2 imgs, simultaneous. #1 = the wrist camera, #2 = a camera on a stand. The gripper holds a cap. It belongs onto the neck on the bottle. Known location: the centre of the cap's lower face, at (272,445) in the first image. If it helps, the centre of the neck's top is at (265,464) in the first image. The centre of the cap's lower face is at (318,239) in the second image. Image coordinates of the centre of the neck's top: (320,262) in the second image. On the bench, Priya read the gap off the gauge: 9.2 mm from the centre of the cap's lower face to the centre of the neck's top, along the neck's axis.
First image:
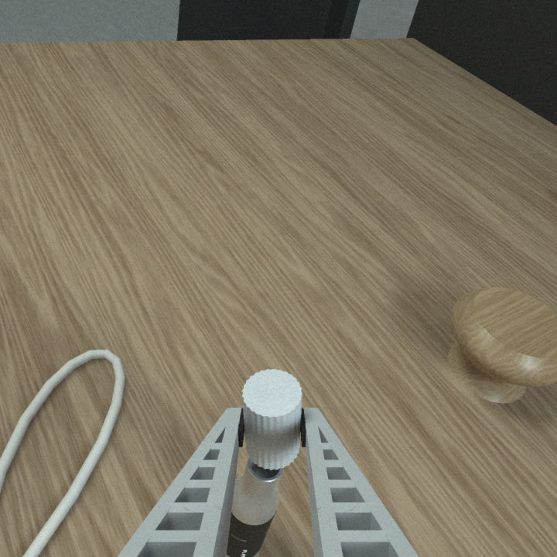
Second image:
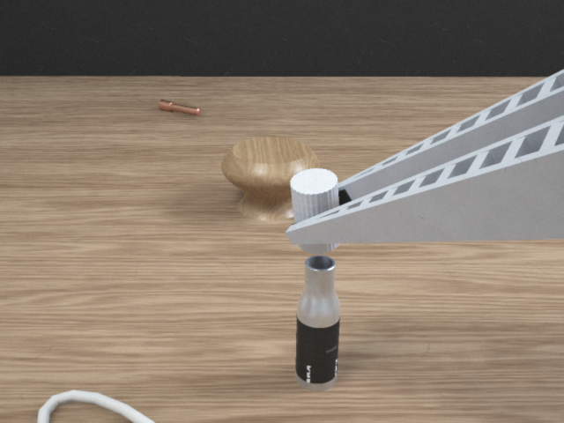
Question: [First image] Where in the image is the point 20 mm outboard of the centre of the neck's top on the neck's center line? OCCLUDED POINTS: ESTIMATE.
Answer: (278,428)

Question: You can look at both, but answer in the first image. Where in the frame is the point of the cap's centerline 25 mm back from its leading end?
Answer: (272,394)

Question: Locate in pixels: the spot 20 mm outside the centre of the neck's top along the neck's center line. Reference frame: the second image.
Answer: (322,215)

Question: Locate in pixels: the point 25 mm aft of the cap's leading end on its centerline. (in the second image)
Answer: (314,183)

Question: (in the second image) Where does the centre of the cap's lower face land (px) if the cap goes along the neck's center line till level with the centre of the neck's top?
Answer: (318,261)

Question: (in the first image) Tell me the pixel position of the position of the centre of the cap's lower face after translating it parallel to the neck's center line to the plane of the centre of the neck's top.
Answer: (267,461)

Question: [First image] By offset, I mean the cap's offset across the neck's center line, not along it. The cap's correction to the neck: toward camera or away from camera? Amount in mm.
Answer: Toward camera, 1 mm.

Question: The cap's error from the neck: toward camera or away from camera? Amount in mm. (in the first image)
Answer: Away from camera, 1 mm.

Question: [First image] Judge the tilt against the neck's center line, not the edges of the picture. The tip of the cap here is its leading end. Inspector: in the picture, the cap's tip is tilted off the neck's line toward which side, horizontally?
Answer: Right
